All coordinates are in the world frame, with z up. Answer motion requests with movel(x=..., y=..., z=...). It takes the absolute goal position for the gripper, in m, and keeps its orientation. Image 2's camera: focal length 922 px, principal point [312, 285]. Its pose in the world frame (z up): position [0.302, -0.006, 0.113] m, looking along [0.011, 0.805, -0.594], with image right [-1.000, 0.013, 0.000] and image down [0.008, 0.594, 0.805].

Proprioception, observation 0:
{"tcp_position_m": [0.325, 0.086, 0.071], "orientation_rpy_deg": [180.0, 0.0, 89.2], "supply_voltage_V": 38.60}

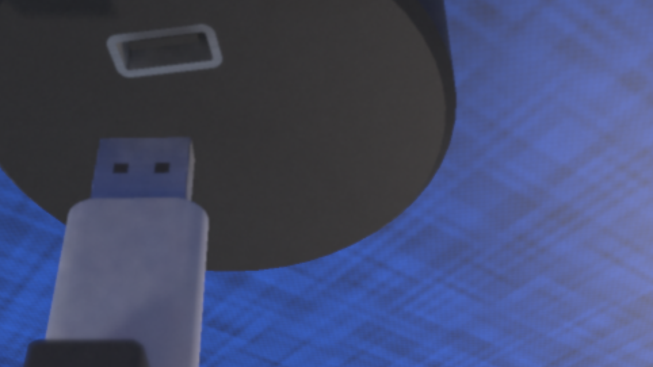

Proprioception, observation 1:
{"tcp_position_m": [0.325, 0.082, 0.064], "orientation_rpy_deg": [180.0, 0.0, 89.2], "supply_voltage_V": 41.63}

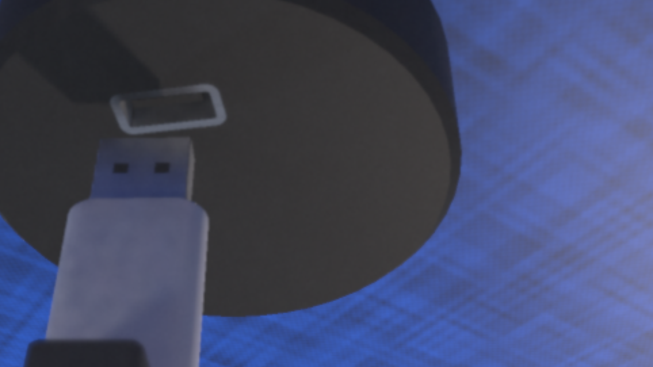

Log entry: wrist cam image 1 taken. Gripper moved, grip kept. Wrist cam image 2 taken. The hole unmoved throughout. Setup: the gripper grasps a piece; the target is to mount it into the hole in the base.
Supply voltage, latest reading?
41.63 V
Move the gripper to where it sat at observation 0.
movel(x=0.325, y=0.086, z=0.071)
